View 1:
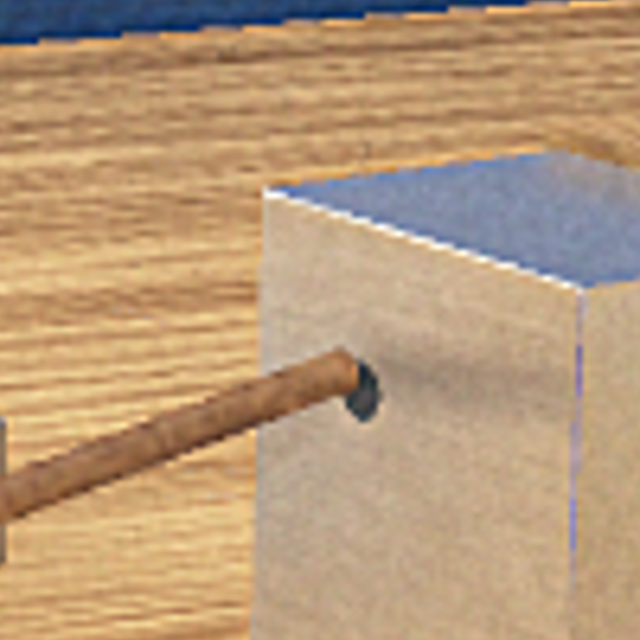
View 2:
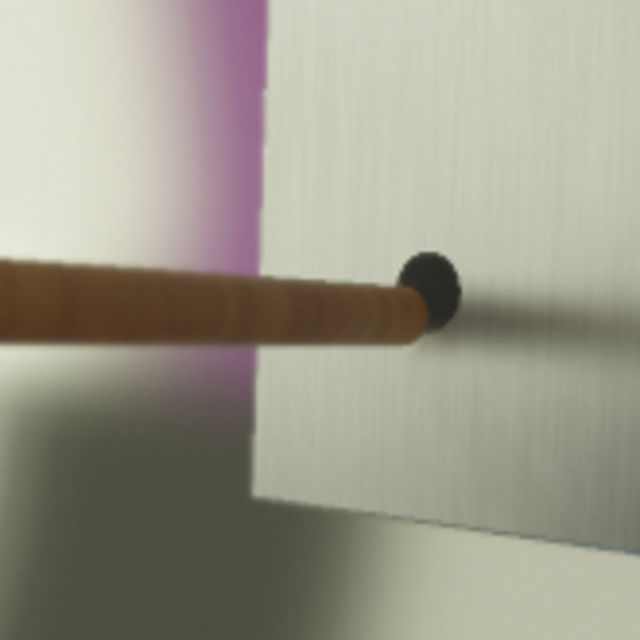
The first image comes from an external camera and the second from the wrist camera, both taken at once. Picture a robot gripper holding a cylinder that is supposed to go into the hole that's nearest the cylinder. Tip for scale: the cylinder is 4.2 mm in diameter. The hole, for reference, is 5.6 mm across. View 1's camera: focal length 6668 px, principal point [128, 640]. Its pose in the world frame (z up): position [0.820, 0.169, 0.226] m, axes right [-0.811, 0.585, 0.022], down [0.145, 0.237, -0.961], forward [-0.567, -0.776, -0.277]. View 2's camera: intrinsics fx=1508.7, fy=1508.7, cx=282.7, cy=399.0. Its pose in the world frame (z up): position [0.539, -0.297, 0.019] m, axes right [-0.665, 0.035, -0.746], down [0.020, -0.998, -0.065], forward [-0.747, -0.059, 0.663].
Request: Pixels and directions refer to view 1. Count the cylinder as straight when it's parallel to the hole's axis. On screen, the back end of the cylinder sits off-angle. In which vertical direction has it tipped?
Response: Down

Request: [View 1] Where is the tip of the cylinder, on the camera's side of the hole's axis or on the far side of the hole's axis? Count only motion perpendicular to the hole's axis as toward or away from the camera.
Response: Far side

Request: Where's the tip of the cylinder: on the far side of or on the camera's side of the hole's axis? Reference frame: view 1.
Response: Far side

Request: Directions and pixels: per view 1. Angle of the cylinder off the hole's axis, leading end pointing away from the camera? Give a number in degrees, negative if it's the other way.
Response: -3

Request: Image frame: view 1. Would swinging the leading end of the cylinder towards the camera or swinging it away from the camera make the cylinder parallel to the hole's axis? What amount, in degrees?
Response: 3° away
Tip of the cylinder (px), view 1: [345, 369]
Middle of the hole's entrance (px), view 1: [360, 391]
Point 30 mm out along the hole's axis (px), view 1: [92, 434]
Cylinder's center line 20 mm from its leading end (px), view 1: [170, 436]
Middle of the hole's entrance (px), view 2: [427, 292]
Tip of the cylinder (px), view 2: [400, 316]
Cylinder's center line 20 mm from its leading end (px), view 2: [243, 310]
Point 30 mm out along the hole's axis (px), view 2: [93, 273]
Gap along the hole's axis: 0.5 mm
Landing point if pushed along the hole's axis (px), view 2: [405, 316]
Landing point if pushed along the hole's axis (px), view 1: [350, 369]

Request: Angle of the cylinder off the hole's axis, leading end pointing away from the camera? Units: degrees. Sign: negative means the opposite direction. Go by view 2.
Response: 11

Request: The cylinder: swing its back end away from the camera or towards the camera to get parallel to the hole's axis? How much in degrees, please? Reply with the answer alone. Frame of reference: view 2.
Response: 11° away
